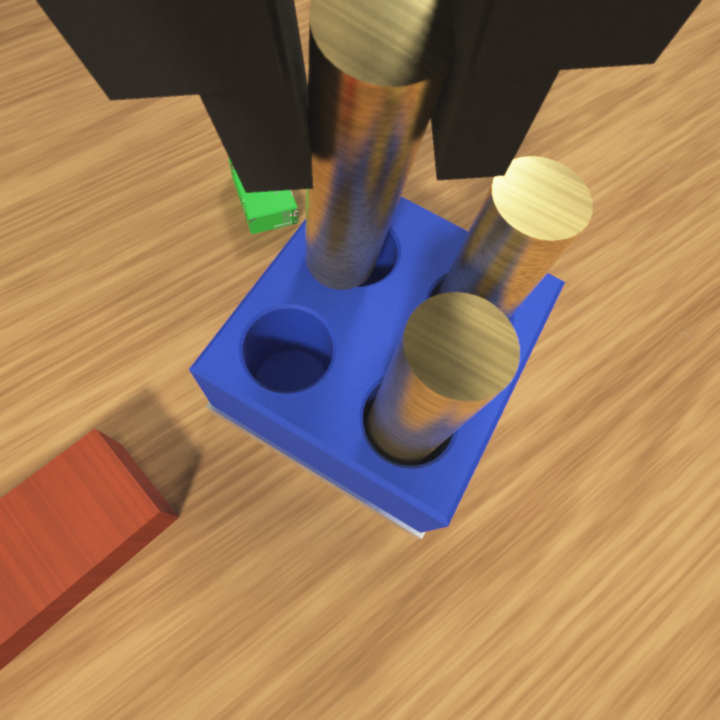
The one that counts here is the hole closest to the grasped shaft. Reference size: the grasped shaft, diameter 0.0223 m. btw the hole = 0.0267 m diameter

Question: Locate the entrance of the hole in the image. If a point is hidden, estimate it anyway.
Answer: (357, 248)

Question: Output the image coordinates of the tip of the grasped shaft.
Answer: (340, 256)

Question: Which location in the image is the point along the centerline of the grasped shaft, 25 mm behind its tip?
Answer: (347, 220)

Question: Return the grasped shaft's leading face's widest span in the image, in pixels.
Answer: 70

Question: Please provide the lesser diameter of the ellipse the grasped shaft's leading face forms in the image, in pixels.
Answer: 65

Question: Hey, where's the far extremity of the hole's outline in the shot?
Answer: (361, 214)

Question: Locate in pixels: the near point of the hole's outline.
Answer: (353, 283)

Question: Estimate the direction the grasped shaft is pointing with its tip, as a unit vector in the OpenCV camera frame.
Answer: [-0.10, 0.20, 0.97]

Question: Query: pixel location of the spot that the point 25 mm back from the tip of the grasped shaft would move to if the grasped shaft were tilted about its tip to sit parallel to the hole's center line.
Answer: (345, 205)

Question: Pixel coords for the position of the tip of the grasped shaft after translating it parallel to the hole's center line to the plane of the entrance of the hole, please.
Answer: (340, 259)

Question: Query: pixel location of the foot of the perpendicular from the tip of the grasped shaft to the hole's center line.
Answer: (358, 244)

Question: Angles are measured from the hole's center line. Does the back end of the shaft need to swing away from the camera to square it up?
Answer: Yes

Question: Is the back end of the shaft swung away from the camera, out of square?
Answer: No

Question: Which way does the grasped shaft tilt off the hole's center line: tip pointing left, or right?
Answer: Left

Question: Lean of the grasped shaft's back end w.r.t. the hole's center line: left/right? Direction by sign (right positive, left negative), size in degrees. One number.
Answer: 2

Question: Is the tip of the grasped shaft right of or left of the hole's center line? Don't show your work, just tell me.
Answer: Left

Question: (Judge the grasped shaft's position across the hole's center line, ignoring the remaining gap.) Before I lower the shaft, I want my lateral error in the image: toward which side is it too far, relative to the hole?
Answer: The left.

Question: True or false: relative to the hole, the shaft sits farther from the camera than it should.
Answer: False

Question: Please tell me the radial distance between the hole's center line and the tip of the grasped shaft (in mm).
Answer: 7.3
